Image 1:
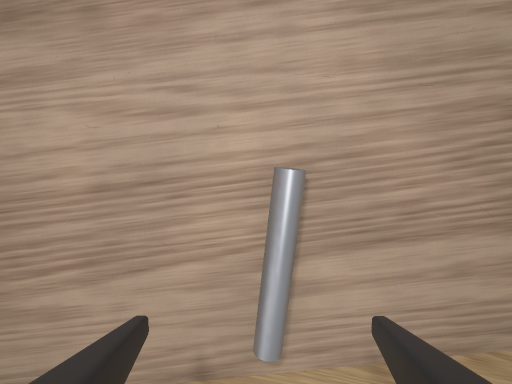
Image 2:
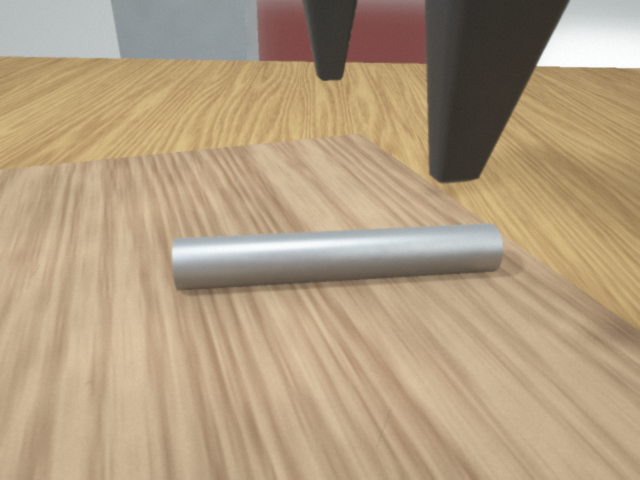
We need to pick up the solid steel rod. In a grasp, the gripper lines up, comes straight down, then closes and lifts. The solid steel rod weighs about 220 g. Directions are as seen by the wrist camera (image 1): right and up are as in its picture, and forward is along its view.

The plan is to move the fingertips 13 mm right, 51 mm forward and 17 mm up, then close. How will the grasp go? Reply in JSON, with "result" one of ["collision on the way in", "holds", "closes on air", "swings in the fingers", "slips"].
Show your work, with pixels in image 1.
Open fingertips: [202, 256] and [359, 256]
Their height above the table: 9 mm
Way in: clear.
The fingers overlap it by 9 mm from their tips.
Width at the pads: 18 mm
Once gripped, the pads press on it about 10° from head-on.
Weight: about 220 g
Center of mass: [278, 264], 5 mm horizontally from the middle of where it's gripped
The pads can hold that.
Answer: {"result": "holds"}
